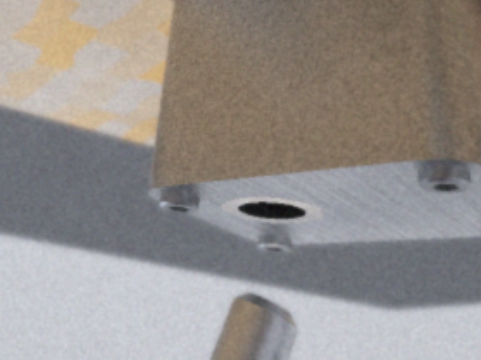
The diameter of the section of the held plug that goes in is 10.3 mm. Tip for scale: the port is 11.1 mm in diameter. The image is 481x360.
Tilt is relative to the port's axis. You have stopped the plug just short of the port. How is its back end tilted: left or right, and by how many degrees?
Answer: Left, 20°
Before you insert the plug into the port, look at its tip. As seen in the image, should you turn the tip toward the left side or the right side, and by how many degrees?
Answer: The left side, 20 degrees
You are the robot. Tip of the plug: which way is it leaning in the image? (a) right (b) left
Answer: a
